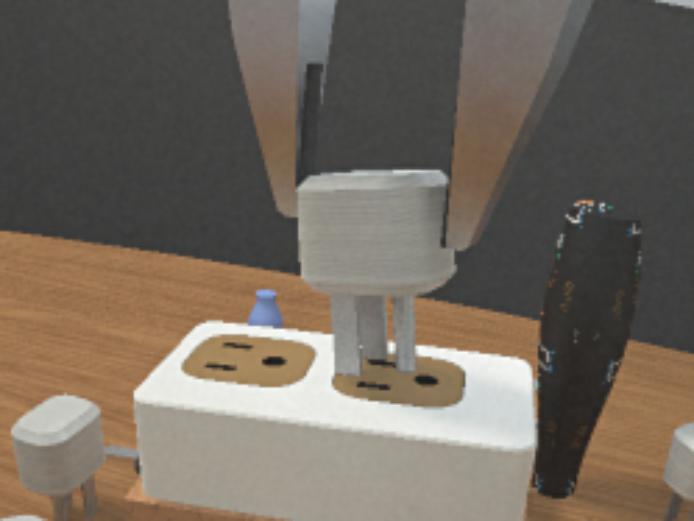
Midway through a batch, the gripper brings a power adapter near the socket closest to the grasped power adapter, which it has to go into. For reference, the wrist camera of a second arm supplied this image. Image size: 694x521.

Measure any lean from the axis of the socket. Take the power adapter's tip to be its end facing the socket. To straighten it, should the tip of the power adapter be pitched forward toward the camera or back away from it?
The tip should be pitched back away from the camera.

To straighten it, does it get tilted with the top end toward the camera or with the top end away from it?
Top toward

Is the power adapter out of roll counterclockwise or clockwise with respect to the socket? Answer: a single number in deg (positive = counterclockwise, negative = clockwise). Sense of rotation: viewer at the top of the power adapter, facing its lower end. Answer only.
-19
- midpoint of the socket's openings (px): (400, 377)
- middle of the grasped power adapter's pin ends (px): (382, 369)
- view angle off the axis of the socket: 65°
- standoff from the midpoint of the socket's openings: 2.0 mm
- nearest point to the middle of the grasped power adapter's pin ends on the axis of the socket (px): (401, 369)
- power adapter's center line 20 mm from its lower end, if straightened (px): (389, 285)
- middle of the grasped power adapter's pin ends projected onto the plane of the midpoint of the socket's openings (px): (382, 377)
